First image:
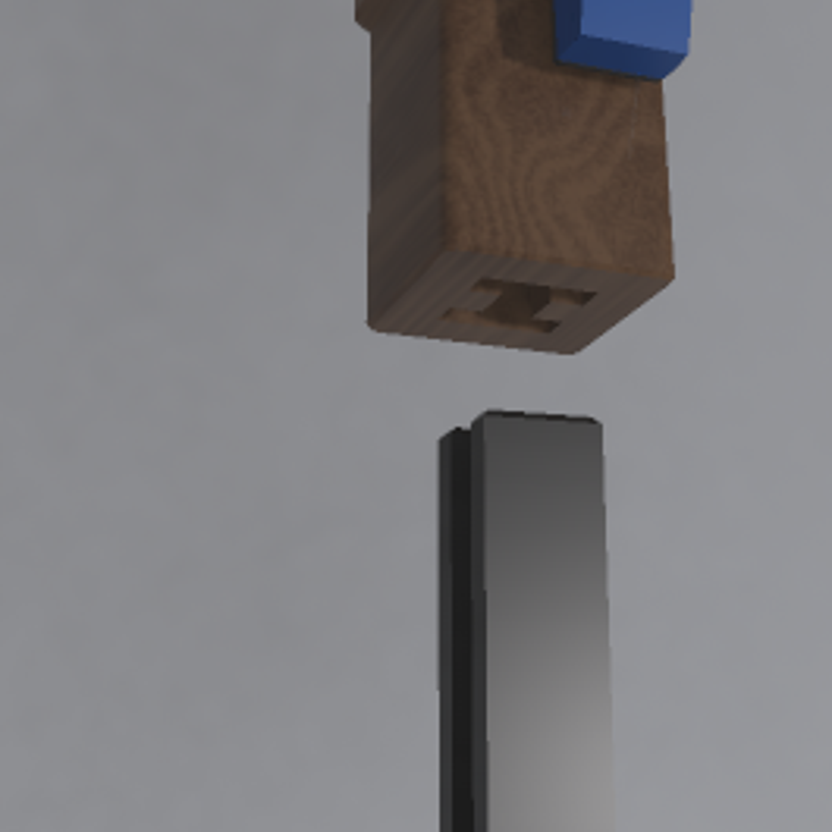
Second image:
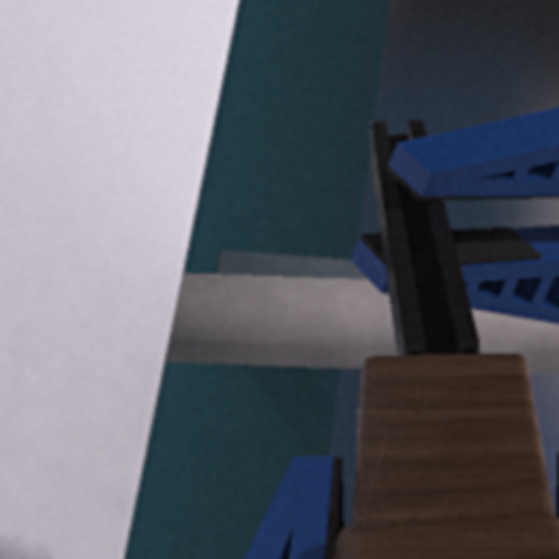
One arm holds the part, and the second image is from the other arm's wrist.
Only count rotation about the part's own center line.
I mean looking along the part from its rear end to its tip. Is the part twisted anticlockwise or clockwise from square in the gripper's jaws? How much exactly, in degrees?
21° clockwise

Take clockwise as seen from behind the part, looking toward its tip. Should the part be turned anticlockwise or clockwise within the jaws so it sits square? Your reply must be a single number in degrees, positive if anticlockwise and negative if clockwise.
21

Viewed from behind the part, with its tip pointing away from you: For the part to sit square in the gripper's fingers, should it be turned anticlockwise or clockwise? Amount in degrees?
21° anticlockwise

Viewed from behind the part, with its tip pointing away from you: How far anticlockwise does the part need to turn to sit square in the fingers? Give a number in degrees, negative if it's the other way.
21
